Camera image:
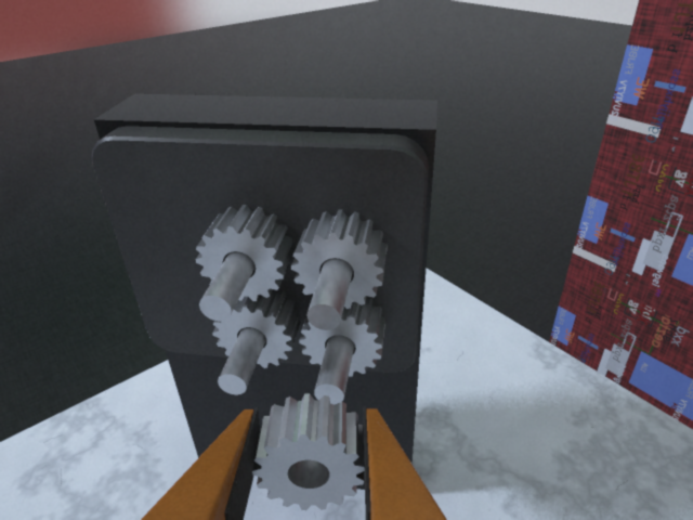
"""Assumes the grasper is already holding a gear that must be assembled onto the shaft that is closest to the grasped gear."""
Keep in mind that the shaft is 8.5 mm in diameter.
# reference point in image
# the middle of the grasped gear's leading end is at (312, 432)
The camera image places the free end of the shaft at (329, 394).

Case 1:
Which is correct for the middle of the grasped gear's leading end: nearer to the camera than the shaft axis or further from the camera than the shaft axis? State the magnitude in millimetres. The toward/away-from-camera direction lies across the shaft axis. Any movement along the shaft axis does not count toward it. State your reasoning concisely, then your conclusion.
Leading end at (312, 432), shaft at (329, 394)
Gap along the axis ≈ 15.4 mm
Pushed straight on, it lands at (323, 386)
Its miss has a component of 7.0 px nearer to the camera
Scale that way ≈ 2.38 px/mm
Offset = 7.0 / 2.38 = 2.9 mm
=> 2.9 mm nearer
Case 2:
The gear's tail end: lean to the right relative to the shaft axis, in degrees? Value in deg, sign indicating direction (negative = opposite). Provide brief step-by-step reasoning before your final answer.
Leading end at (312, 432)
10 mm back along its center line: (309, 465)
If it were straight, that would be at (303, 467)
The difference has a component of 5.4 px to the right
At about 4.22 px/mm, that's 5.4 / 4.22 = 1.3 mm
Its tail end leans asin(1.3 / 10) = 7° that way, so its leading end points to the left
=> +7
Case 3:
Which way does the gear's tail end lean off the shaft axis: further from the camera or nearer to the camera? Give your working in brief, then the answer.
If it were straight, the gear would be seen about 54° from end-on
It's seen about 47° from end-on
Its tail end leans 54 - 47 = 7° nearer to the camera, so its leading end points further from the camera
=> nearer
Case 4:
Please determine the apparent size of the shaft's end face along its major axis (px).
30
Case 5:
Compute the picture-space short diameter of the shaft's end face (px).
20
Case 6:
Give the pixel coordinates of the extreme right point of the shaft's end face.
(343, 398)
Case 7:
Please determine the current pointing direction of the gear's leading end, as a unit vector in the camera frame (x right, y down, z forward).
[0.01, -0.48, 0.87]
